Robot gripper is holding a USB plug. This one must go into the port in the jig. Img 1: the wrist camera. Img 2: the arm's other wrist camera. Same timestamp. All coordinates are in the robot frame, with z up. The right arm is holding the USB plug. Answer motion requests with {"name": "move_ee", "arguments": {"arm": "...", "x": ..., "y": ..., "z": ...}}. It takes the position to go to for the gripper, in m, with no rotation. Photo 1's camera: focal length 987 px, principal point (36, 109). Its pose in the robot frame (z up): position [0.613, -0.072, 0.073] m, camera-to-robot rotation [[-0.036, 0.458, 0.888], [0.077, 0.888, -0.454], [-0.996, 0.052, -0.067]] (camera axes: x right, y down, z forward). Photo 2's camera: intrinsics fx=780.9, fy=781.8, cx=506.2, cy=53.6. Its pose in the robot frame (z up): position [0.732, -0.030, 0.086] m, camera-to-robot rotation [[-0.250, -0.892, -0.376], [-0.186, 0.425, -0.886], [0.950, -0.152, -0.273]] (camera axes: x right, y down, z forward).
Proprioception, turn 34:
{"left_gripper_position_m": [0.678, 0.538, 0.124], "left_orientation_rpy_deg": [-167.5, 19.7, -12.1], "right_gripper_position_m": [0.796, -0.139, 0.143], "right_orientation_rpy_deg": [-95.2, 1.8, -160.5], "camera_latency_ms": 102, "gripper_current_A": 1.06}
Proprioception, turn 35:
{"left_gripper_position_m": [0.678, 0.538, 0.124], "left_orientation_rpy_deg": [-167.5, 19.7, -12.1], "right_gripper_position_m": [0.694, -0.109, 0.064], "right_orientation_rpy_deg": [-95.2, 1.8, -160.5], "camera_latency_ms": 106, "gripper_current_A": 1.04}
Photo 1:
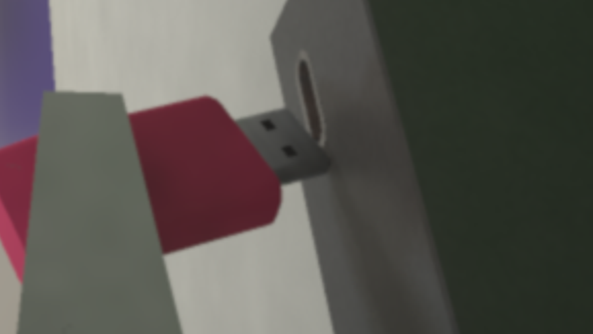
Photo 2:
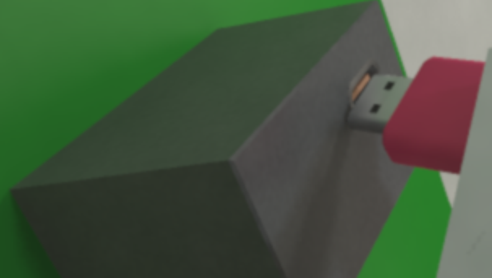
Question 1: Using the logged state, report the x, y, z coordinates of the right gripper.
[0.694, -0.109, 0.064]
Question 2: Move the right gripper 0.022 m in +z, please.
{"name": "move_ee", "arguments": {"arm": "right", "x": 0.694, "y": -0.109, "z": 0.086}}
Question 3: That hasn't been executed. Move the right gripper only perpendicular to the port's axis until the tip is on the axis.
{"name": "move_ee", "arguments": {"arm": "right", "x": 0.694, "y": -0.113, "z": 0.064}}
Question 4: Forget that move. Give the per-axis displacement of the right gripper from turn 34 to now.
[-0.102, 0.030, -0.079]
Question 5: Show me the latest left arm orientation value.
[-167.5, 19.7, -12.1]
